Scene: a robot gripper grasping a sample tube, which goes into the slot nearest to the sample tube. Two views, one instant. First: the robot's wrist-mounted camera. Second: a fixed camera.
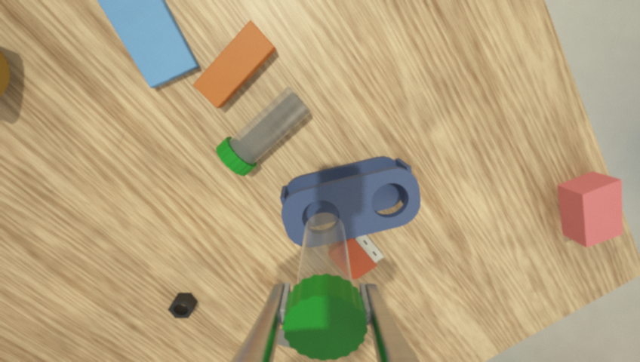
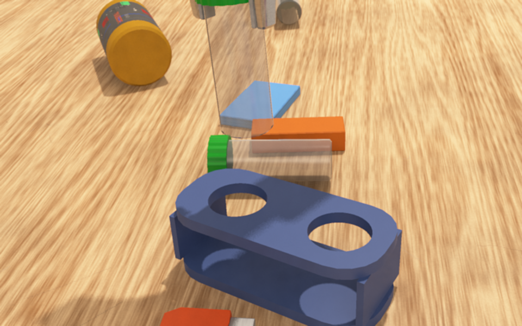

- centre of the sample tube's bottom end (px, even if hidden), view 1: (324, 229)
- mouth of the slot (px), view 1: (320, 217)
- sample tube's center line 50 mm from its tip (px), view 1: (324, 294)
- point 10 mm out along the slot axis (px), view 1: (321, 224)
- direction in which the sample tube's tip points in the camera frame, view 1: [0.01, -0.30, 0.95]
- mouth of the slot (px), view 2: (237, 199)
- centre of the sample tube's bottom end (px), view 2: (247, 128)
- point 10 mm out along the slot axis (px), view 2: (236, 180)
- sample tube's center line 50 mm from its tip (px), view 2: (233, 11)
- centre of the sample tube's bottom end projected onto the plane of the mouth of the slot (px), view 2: (251, 190)
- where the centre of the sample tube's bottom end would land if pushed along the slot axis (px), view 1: (320, 206)
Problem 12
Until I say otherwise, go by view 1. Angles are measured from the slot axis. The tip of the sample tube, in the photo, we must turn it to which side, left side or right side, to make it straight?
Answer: left
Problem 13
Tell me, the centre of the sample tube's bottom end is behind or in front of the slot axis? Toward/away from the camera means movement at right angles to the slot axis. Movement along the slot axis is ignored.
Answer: in front
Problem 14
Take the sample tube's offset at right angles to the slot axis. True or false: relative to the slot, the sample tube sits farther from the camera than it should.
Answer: False
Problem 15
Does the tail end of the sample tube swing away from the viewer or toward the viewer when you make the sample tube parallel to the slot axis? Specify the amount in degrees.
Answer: away, 1 deg
